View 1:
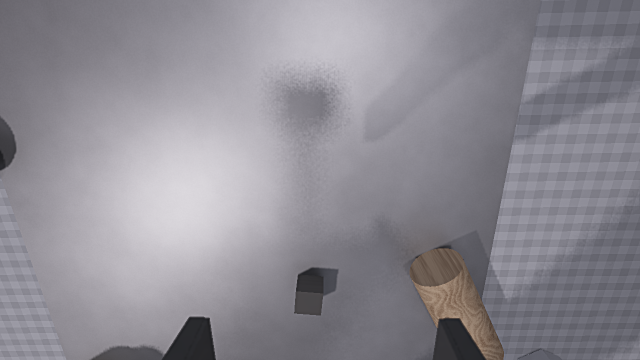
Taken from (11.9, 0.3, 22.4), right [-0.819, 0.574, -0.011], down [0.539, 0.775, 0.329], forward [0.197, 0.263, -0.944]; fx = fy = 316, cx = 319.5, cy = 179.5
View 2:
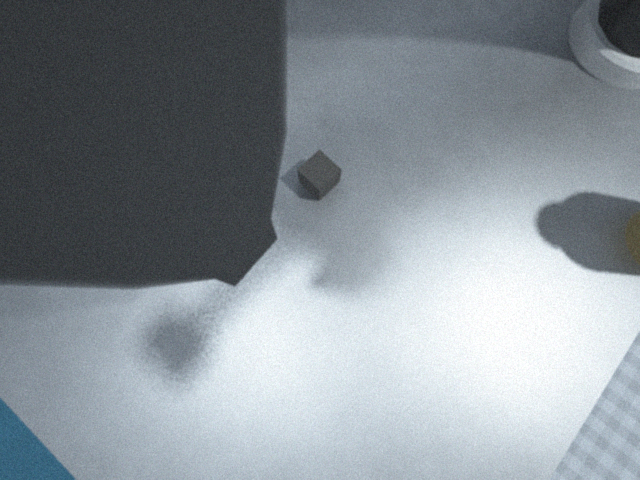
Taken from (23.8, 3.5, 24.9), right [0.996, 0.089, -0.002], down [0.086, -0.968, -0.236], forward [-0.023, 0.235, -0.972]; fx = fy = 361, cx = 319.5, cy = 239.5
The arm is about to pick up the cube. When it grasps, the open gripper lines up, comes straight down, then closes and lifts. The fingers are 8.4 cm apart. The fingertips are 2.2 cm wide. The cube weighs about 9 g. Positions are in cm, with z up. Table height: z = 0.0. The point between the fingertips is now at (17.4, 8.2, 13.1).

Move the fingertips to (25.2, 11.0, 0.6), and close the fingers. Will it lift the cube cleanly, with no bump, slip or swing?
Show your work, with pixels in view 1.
Open fingertips: (215, 280) and (316, 280)
Their height above the table: 0.6 cm
Way in: a finger hits the cube at (316, 292).
Answer: No
